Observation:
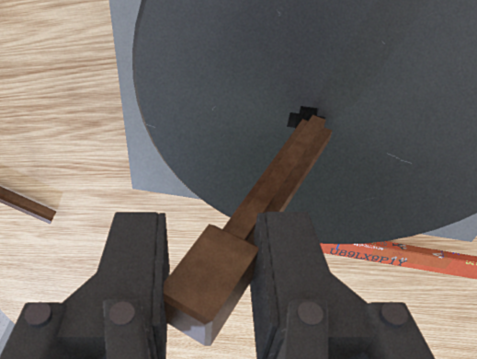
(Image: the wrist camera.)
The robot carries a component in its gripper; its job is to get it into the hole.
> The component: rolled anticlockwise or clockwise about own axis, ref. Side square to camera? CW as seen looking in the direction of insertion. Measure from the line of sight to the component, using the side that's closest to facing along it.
anticlockwise
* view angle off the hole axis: 36°
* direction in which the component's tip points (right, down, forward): [0.53, -0.68, 0.50]
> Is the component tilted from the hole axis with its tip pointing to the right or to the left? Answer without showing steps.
right
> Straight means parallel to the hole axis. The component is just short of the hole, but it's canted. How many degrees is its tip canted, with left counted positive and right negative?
-21°
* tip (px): [315, 130]
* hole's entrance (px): [305, 121]
